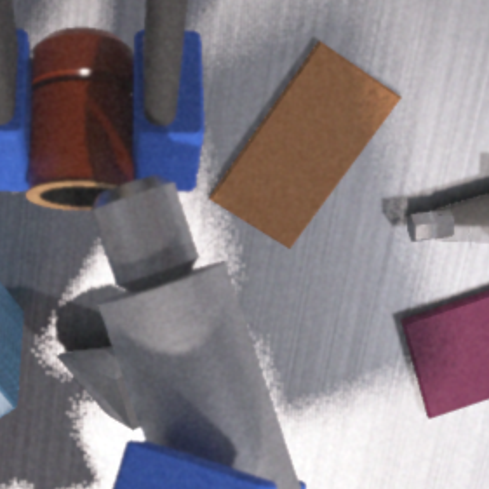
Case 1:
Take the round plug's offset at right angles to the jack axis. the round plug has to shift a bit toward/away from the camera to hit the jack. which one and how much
away, 13.2 mm

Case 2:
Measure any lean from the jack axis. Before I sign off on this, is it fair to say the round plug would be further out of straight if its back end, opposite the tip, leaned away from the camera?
Yes

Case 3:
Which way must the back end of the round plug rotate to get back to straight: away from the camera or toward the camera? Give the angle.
Toward the camera, 12.8°

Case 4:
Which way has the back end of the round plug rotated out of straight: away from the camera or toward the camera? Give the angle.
Away from the camera, 12.8°

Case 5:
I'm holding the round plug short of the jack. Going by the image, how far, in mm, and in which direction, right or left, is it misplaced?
6.6 mm, right

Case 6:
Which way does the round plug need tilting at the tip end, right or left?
Right
